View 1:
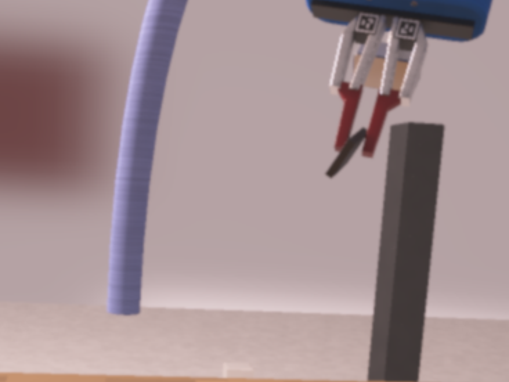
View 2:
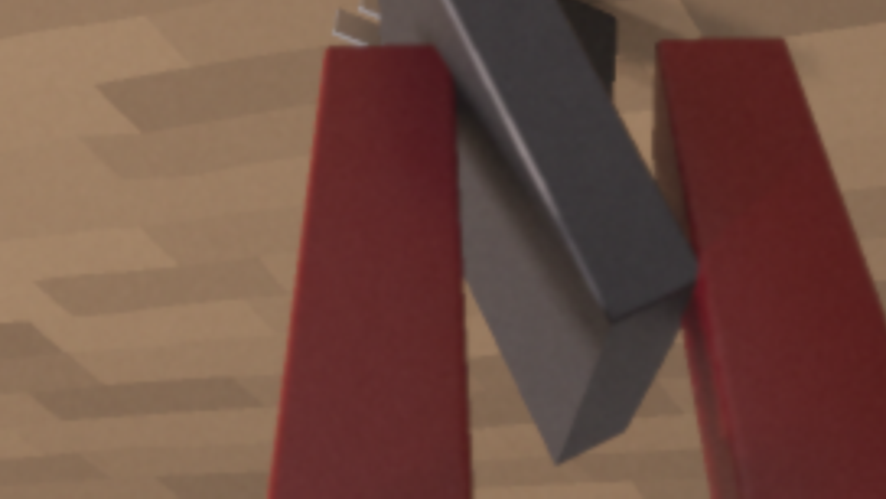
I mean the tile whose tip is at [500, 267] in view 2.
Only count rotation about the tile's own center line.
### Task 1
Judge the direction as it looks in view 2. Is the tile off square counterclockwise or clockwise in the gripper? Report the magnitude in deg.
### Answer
counterclockwise, 24°
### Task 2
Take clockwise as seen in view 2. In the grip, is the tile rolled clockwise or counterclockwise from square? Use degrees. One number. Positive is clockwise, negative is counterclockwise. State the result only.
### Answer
-24
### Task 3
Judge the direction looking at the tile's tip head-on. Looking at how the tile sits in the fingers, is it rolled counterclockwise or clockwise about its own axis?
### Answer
clockwise
